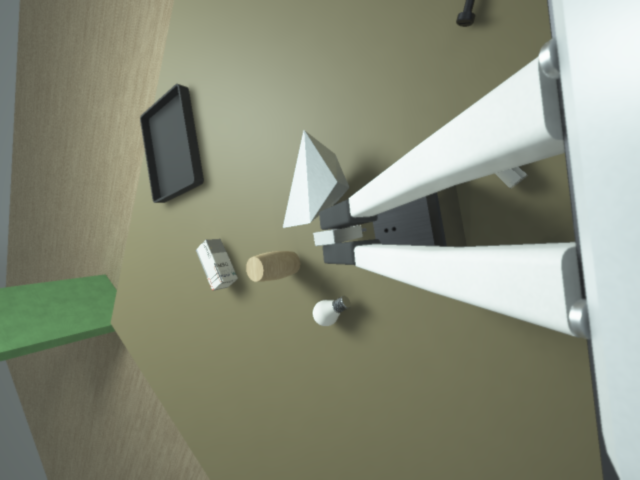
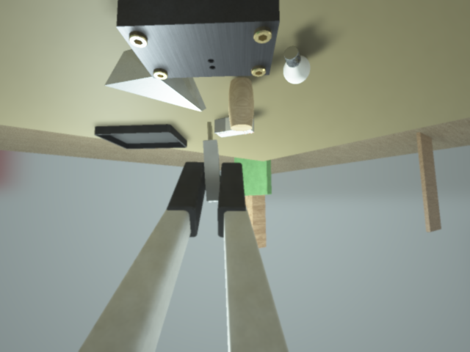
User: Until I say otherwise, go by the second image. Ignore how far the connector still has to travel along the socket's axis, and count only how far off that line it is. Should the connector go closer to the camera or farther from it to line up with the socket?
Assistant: Closer
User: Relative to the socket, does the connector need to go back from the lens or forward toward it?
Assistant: Forward toward the lens, 5.5 mm.
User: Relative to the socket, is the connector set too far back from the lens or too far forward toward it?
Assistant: Too far back from the lens, 5.5 mm.
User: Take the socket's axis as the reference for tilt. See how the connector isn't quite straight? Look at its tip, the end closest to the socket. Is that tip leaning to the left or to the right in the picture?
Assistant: Left
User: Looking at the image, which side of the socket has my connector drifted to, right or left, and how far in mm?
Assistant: Left, 0.9 mm
